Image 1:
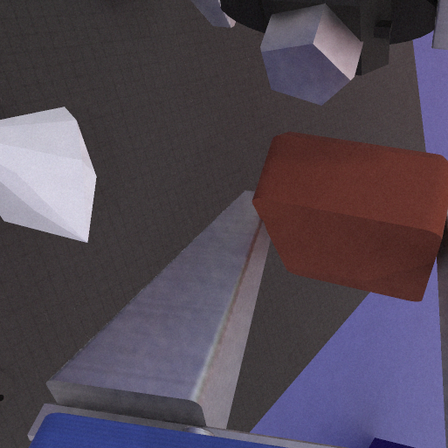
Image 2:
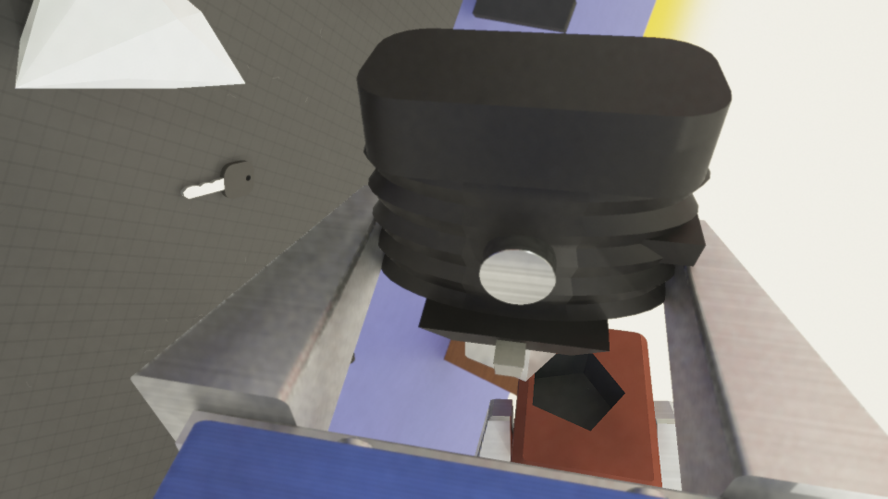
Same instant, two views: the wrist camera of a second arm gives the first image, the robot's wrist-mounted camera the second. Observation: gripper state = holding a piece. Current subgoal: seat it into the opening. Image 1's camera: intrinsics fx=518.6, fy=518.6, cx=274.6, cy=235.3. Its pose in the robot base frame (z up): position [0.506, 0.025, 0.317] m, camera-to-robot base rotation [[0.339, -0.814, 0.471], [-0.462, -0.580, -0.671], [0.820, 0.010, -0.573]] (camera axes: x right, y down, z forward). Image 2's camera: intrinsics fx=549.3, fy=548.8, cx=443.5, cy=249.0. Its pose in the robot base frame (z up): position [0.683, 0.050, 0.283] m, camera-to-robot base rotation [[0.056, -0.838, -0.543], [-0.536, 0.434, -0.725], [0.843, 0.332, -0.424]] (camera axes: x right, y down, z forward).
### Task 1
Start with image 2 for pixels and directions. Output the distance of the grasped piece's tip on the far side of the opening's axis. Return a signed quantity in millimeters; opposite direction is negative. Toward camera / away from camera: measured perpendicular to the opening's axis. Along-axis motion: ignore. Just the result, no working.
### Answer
-8.7

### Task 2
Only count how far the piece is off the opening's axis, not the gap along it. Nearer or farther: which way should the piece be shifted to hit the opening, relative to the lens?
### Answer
Farther

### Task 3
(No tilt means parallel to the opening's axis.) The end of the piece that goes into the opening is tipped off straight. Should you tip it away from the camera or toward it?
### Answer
away

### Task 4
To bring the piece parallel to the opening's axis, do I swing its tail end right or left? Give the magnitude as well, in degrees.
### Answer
1° right

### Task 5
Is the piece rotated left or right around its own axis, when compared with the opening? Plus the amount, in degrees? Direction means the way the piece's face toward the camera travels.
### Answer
0°

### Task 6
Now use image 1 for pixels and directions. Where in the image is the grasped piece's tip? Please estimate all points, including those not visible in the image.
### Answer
(303, 75)

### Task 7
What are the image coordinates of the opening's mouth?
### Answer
(350, 192)

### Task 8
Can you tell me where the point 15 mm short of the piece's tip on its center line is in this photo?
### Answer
(317, 28)

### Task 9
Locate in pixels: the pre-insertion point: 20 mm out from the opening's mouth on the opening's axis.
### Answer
(370, 119)

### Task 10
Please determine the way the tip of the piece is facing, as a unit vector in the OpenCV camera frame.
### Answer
[-0.26, 0.90, -0.34]

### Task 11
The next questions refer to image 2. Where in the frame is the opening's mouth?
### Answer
(574, 385)

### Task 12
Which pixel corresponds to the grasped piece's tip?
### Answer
(513, 338)

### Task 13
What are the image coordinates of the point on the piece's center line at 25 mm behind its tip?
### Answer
(520, 257)

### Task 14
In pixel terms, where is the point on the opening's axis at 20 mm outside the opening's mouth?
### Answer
(587, 339)

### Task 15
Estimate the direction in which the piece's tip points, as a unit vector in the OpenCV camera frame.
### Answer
[0.03, 0.75, 0.66]

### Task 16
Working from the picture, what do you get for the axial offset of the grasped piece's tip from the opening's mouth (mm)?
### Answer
25.1

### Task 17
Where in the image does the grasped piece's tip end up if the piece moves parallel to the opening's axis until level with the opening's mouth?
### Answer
(505, 398)

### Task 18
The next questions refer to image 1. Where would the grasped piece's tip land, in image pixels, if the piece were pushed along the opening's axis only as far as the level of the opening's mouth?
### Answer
(274, 165)

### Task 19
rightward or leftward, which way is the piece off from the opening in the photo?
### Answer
leftward
